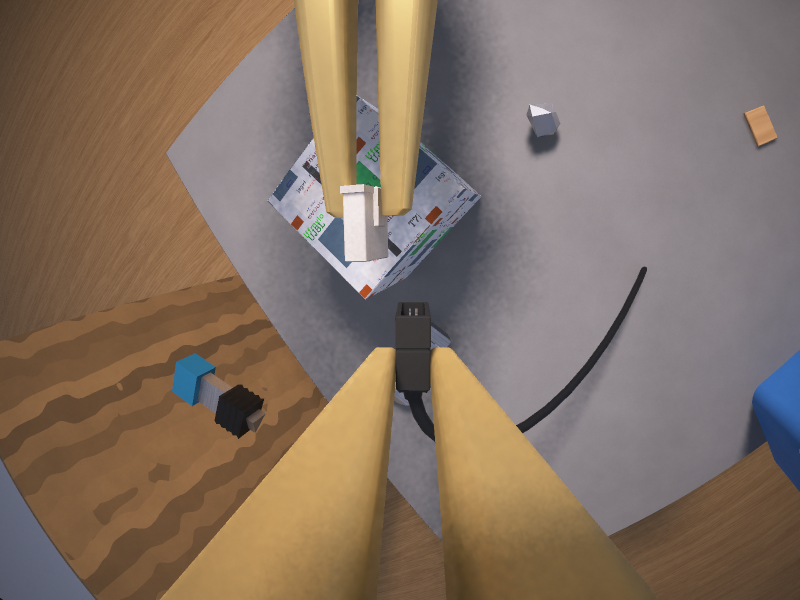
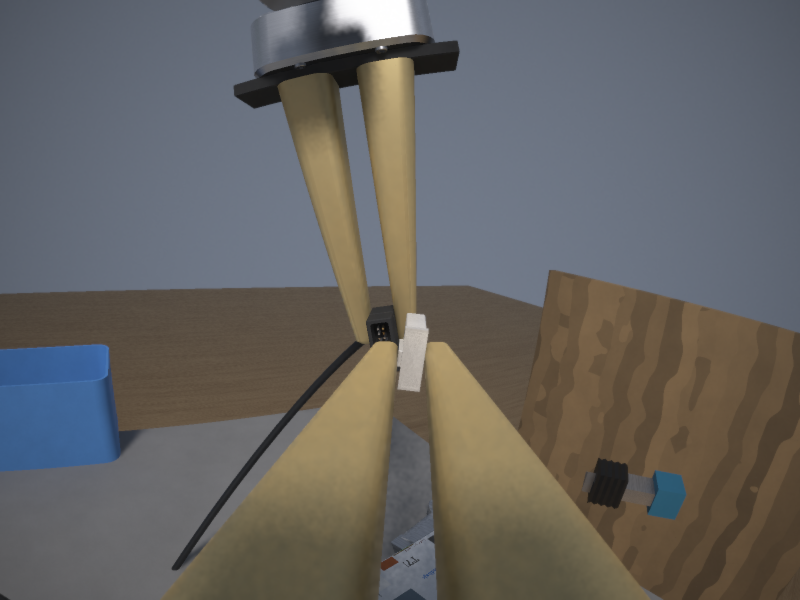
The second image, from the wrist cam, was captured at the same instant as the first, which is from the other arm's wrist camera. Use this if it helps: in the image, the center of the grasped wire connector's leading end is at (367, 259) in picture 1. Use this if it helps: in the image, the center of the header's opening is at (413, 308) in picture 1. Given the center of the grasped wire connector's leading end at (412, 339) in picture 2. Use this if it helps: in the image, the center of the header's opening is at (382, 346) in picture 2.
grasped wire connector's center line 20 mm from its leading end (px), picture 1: (366, 191)
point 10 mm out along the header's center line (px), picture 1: (413, 276)
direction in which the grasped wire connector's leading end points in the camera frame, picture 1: [0.02, 0.99, 0.16]
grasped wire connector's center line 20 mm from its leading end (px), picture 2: (412, 359)
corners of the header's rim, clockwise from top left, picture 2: (369, 324), (388, 321), (395, 368), (378, 370)
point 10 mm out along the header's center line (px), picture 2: (380, 355)
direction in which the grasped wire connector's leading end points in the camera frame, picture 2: [0.02, -0.23, 0.97]
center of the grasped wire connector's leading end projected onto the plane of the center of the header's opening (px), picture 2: (413, 326)
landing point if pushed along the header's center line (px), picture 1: (368, 313)
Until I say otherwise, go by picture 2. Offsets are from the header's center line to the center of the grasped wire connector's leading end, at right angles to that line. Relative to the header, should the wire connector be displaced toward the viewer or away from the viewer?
Away from the viewer
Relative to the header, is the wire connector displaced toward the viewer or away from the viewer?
Toward the viewer
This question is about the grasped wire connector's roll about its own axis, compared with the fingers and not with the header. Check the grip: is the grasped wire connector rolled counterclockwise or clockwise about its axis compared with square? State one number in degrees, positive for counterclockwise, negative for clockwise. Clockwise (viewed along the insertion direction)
-7
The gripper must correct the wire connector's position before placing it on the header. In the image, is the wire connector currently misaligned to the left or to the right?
To the right
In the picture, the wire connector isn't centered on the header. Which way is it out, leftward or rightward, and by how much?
Rightward, 10.4 mm
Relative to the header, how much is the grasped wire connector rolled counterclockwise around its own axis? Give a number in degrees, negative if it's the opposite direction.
-16
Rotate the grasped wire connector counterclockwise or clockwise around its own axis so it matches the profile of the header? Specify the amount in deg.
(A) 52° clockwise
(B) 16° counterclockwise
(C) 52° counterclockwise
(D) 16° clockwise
B
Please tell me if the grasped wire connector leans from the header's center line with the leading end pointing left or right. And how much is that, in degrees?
left, 1°
